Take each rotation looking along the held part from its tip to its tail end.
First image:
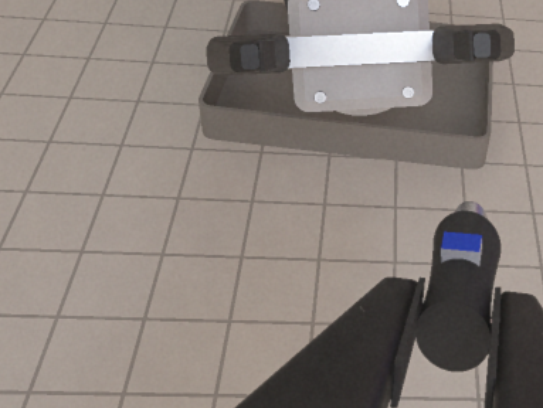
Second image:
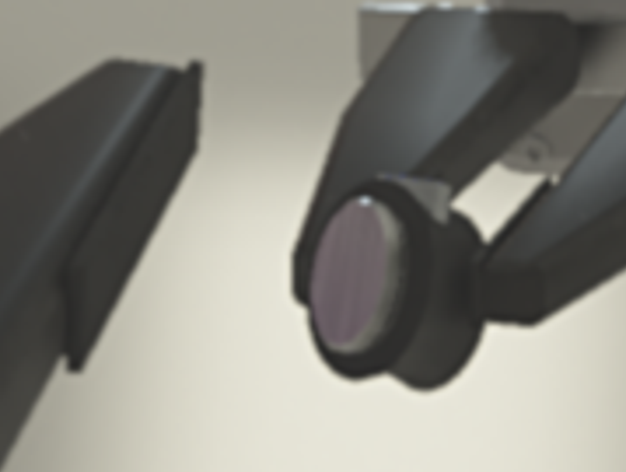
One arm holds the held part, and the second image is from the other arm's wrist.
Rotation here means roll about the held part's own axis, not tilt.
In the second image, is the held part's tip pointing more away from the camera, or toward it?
Toward
